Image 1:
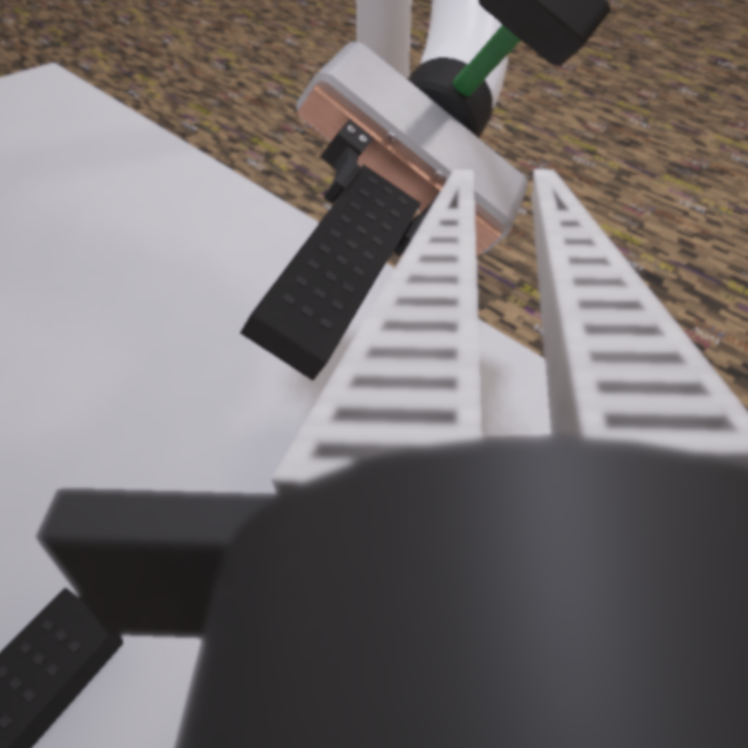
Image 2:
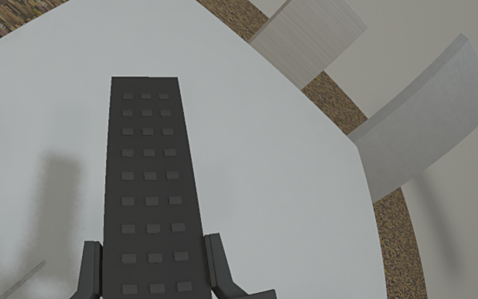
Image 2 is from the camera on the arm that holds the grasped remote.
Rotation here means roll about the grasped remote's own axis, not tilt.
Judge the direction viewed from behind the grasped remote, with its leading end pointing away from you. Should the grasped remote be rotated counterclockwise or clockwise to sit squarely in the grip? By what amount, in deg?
counterclockwise, 6 degrees
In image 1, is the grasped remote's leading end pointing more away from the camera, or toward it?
toward
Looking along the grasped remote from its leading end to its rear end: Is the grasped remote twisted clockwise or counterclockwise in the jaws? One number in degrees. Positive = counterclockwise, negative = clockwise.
+6
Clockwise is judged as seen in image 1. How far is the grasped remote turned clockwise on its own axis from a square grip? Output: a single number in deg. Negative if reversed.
-6
